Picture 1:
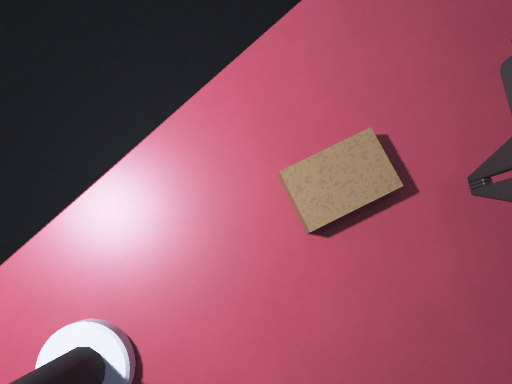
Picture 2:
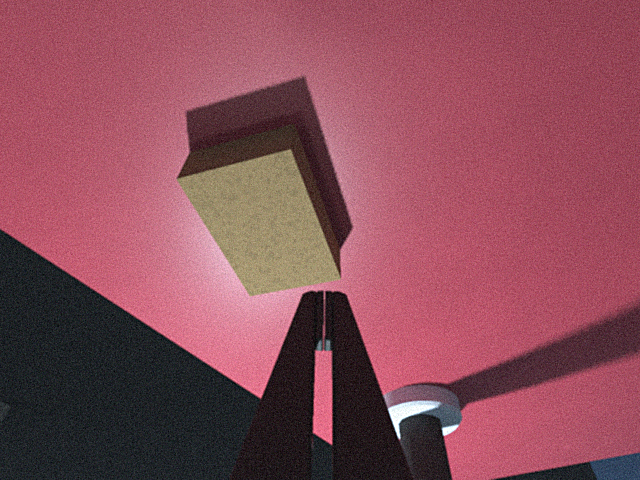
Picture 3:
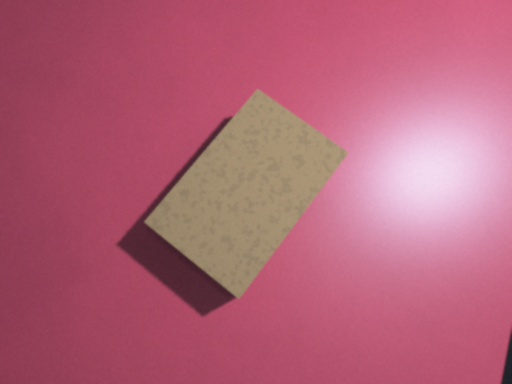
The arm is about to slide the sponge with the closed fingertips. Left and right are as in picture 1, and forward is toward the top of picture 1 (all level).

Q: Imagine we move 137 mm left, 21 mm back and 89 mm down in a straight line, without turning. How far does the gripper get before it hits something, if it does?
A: All the way
